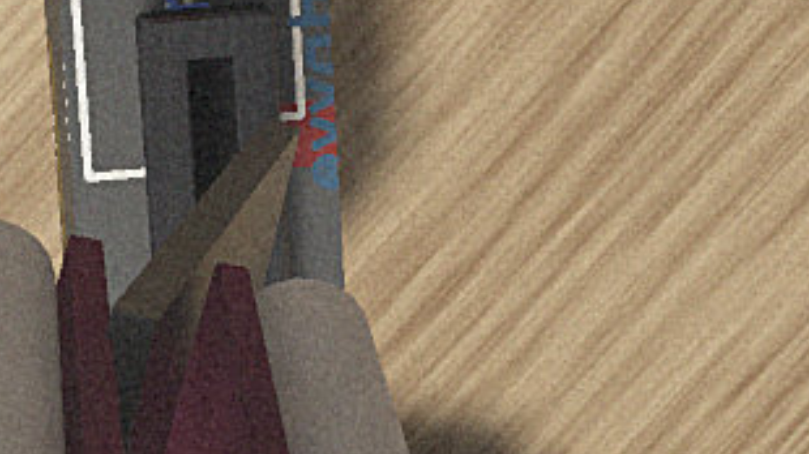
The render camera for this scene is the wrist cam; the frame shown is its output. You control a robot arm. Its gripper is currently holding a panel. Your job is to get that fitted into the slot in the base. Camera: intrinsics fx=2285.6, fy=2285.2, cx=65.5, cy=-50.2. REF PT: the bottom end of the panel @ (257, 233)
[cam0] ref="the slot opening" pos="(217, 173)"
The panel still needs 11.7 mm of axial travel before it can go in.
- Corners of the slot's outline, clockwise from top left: (187, 61), (233, 57), (247, 284), (202, 288)
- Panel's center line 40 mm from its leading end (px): (128, 421)
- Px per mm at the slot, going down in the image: 12.0
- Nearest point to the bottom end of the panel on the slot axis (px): (239, 209)
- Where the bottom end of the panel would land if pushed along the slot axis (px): (234, 196)
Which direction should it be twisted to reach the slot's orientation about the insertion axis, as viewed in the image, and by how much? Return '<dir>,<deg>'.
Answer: counterclockwise,16.2
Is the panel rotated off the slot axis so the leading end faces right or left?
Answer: Right
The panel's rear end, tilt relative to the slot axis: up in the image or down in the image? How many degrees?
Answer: Down, 2.0°
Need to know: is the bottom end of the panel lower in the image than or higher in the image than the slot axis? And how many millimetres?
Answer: Lower, 1.9 mm
